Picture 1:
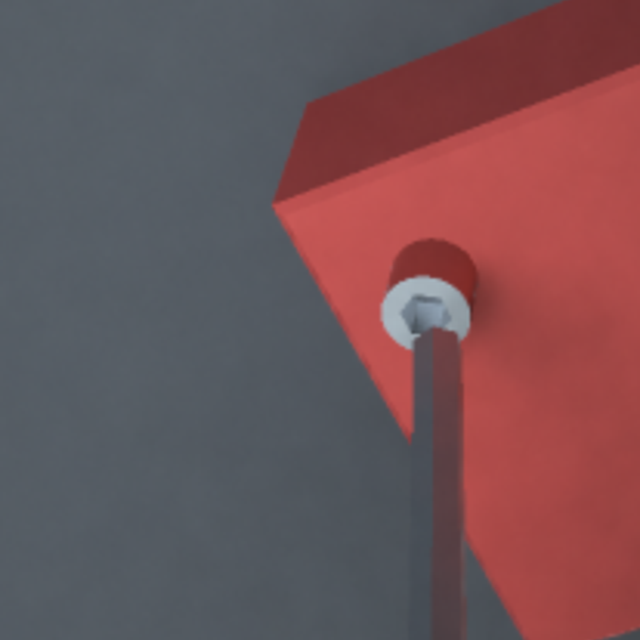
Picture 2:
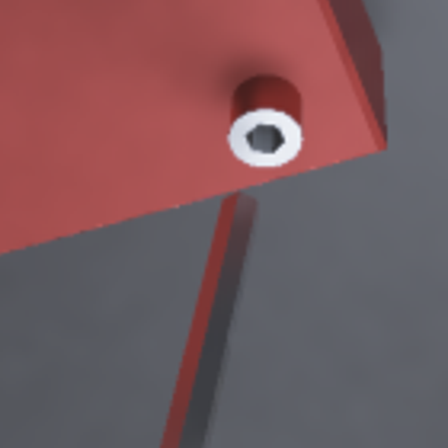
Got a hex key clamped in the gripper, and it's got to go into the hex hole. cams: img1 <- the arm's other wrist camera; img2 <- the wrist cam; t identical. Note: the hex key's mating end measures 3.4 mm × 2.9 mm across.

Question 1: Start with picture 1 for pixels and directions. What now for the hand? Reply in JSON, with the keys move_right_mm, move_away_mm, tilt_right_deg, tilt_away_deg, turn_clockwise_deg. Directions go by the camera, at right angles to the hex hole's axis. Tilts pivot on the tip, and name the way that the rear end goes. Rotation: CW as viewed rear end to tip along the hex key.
{"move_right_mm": -1.2, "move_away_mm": 2.3, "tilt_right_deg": -7, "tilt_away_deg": 0, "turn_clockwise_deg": -15}
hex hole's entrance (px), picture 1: (425, 315)
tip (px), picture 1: (438, 345)
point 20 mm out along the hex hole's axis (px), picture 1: (387, 491)
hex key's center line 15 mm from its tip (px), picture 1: (437, 488)
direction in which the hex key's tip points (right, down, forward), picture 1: [0.00, -0.65, 0.76]
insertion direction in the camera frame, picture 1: [0.11, -0.62, 0.78]
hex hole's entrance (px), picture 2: (265, 138)
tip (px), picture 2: (241, 205)
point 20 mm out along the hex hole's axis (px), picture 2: (258, 305)
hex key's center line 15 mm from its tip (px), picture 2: (212, 331)
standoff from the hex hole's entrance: 7 mm
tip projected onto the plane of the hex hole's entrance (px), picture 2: (244, 155)
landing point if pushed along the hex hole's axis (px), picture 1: (448, 291)
